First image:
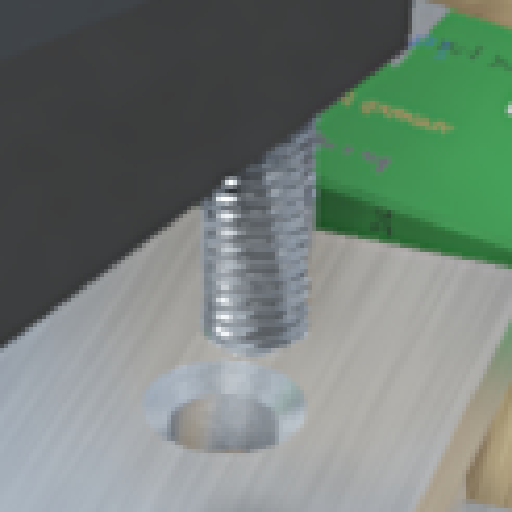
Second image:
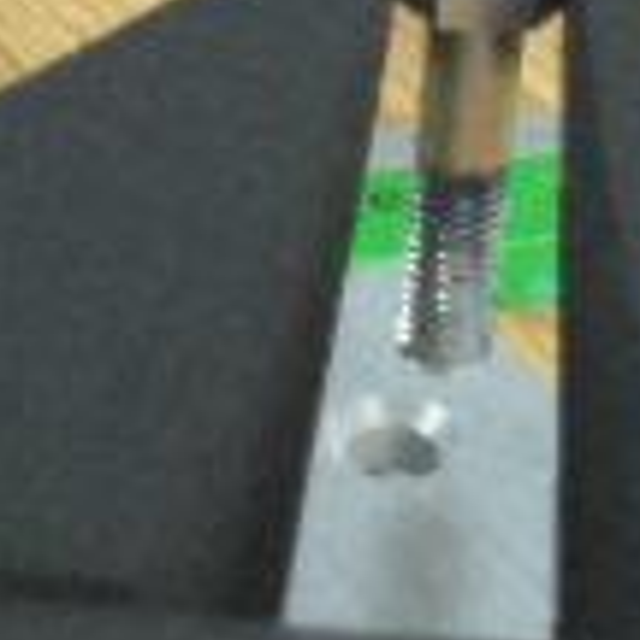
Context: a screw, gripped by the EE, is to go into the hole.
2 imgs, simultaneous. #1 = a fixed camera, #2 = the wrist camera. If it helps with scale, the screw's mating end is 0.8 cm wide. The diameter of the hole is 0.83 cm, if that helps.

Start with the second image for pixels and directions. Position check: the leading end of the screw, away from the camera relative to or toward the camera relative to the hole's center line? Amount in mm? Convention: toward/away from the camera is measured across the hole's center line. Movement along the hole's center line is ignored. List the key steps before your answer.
The second image: tip at [443, 352], hole at [393, 435]
The first image: tip at [254, 327], hole at [224, 406]
Let g be the gap along the axis, d the offset away from the second image's camera, and s the offset to the right in the second image
s ≈ 3.6 mm
In the second image it looks 7.0 mm out along the axis: 0.81 g + 0.59 d - 0.01 s = 7.0
In the first image it looks 2.0 mm across the axis (right is positive): 0.8 d + 0.6 s = 2.0
Solving: g = 8.8 mm, d = -0.2 mm
Final answer: Toward, 0.2 mm
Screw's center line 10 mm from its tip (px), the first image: [258, 206]
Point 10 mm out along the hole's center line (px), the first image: [227, 289]
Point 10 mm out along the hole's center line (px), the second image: [401, 335]
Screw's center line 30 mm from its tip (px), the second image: [475, 24]
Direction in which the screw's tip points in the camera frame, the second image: [-0.10, 0.93, 0.35]
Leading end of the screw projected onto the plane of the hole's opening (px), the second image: [435, 440]
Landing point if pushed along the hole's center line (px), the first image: [251, 430]
